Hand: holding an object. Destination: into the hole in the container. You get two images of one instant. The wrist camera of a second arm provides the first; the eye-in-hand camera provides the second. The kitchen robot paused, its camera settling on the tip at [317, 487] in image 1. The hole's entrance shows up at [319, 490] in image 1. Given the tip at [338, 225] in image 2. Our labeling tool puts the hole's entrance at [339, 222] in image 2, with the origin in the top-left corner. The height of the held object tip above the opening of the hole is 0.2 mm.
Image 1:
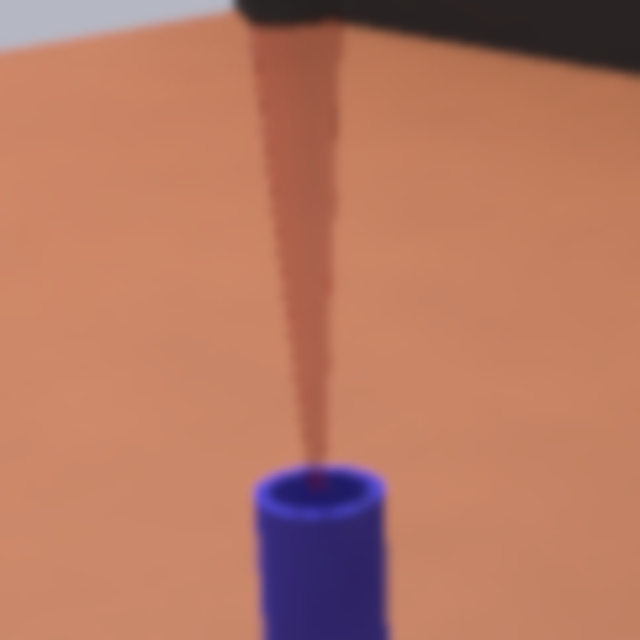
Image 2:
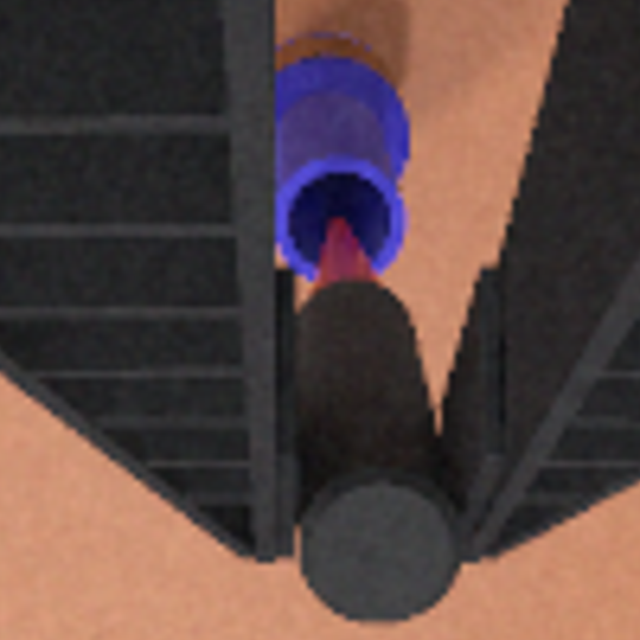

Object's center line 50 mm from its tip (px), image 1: [296, 65]
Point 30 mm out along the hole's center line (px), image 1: [307, 246]
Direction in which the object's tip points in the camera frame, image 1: [0.07, 0.90, 0.43]
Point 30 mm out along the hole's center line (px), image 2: [347, 276]
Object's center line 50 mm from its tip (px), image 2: [351, 324]
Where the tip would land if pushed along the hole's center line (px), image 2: [338, 225]
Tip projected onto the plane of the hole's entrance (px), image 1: [317, 489]
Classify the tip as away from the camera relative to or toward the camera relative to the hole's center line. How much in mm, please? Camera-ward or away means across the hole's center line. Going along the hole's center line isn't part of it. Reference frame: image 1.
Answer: Away, 0.4 mm
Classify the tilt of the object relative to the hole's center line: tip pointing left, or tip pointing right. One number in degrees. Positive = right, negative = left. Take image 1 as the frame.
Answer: 0
